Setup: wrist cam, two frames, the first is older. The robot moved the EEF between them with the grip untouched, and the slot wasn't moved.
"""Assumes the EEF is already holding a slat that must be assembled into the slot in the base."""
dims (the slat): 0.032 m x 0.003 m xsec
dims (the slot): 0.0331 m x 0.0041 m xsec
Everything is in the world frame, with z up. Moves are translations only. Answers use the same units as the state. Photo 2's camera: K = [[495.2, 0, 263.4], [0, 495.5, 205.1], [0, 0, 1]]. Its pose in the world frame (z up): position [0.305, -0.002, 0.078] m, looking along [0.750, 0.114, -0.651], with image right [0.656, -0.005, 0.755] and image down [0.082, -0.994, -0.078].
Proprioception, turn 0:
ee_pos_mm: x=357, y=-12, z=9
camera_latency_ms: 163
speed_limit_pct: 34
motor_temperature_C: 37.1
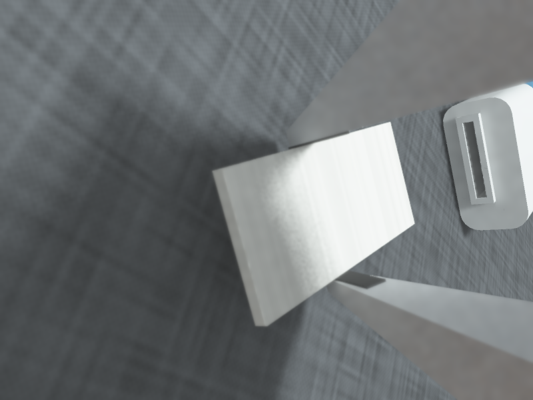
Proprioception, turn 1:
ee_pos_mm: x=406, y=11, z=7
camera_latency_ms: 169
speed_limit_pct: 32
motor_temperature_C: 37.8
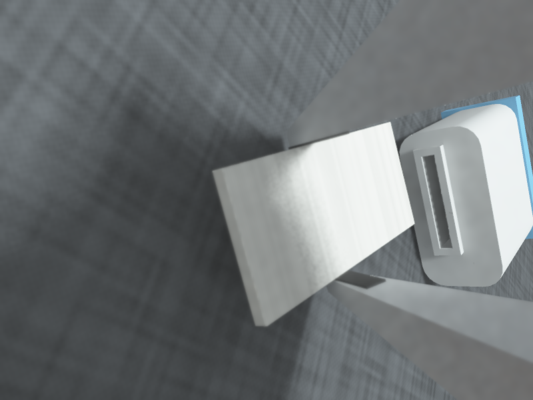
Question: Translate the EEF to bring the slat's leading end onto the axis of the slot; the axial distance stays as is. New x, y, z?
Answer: x=412, y=-4, z=8

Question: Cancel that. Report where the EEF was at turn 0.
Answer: x=357, y=-12, z=9
